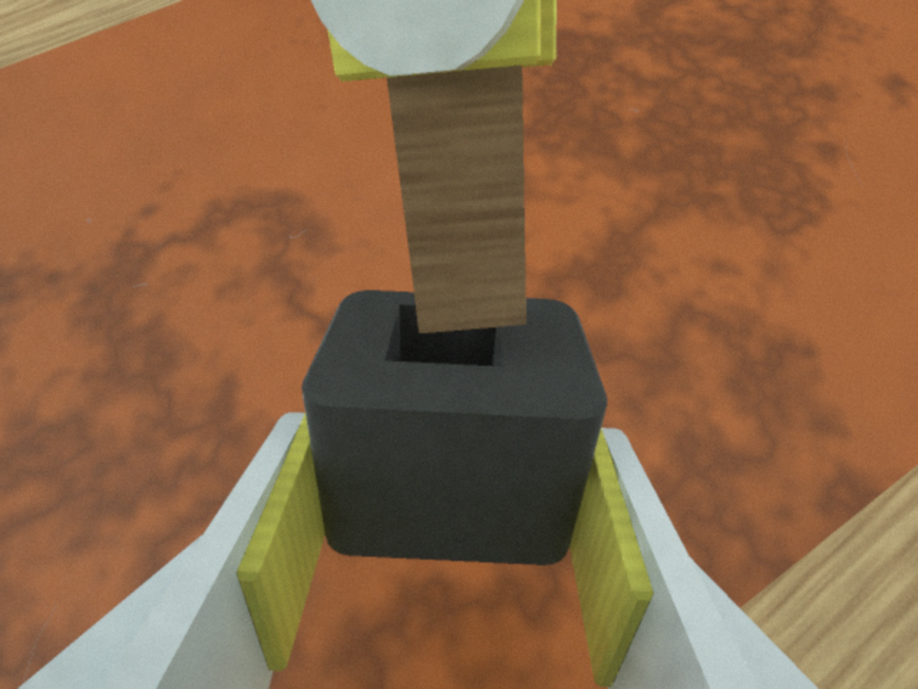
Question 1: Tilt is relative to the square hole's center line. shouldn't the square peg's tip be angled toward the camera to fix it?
no
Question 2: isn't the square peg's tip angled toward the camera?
yes
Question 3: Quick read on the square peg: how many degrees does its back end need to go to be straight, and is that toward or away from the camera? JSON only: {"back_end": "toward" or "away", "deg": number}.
{"back_end": "toward", "deg": 5}
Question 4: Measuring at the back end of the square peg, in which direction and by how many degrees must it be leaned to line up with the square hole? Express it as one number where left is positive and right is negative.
-7°
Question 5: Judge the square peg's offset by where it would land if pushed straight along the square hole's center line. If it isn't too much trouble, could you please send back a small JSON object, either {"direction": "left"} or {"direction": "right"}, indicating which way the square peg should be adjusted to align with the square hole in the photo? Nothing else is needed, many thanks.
{"direction": "left"}
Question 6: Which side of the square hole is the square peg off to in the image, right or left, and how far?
Right, 3 mm
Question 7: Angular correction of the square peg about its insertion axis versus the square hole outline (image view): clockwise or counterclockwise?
clockwise
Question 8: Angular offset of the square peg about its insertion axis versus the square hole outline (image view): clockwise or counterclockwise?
counterclockwise
